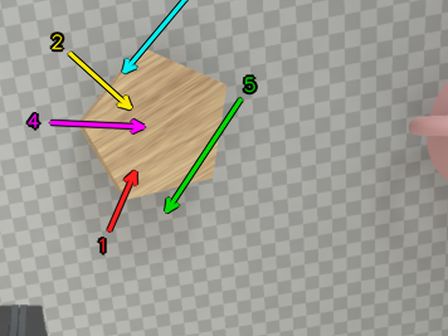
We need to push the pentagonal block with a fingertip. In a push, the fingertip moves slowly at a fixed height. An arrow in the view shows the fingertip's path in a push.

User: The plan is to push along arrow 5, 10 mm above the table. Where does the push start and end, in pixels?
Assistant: From [240, 99] to [167, 210]

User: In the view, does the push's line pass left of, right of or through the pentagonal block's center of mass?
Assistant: Right of it

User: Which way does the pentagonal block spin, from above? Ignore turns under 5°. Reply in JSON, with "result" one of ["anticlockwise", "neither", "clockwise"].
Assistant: {"result": "clockwise"}
